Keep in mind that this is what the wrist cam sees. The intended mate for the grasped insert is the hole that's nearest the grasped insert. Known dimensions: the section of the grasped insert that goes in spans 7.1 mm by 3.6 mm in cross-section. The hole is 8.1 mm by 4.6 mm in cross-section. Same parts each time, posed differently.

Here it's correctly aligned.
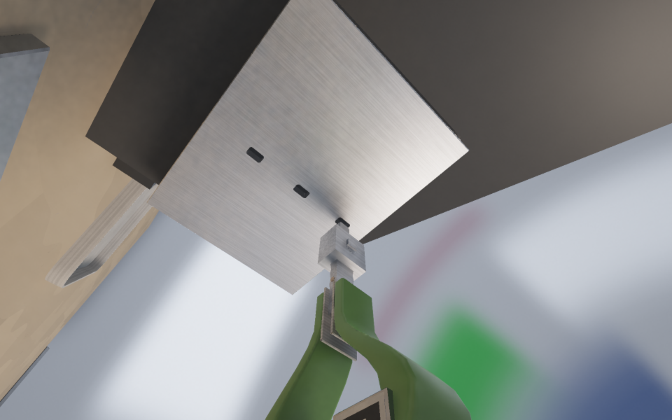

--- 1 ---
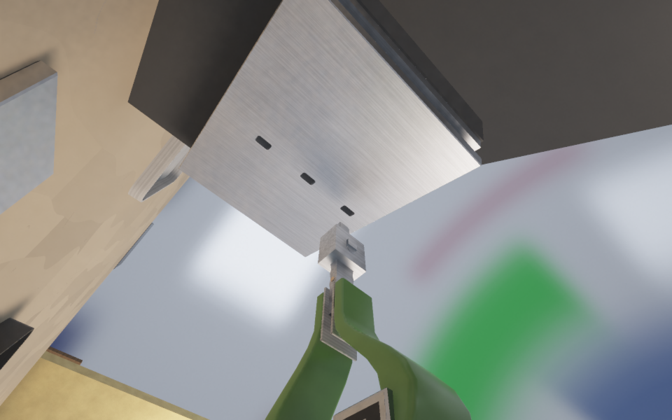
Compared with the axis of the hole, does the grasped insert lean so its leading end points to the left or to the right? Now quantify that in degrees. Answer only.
Left, 10.0°
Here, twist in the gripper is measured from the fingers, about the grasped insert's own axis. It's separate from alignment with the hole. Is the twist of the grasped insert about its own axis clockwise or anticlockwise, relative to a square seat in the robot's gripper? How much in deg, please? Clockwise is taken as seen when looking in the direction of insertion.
0.0°
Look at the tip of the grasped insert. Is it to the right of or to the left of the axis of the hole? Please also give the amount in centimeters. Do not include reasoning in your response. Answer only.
0.0 cm
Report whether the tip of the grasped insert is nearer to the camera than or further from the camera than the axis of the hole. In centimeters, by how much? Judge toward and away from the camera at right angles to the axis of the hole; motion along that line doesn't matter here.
0.0 cm
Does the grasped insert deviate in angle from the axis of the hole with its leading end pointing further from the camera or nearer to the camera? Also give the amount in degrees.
Further, 18.1°
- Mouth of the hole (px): [347, 210]
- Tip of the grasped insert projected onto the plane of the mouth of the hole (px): [347, 211]

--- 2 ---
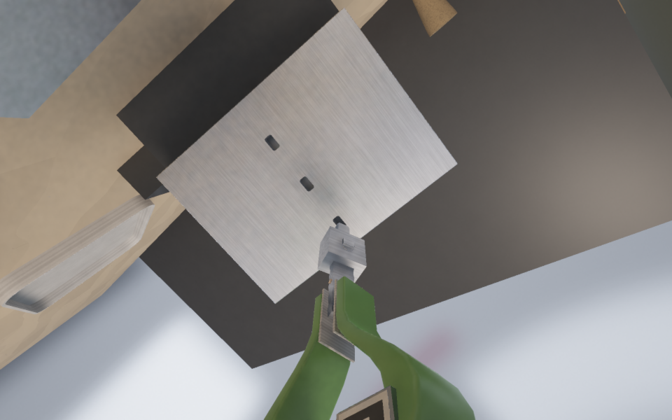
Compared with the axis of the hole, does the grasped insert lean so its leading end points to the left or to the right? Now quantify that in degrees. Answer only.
Right, 2.6°
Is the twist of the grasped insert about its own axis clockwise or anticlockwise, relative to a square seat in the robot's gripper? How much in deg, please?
Anticlockwise, 16.6°
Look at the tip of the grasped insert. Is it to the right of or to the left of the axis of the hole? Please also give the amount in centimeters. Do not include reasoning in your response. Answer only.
Right, 0.1 cm
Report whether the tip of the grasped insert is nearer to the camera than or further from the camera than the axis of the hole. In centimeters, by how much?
Nearer, 0.1 cm
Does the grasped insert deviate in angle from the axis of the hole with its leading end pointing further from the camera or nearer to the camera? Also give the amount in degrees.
Nearer, 18.7°
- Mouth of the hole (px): [339, 223]
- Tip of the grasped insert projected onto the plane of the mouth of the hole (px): [342, 221]
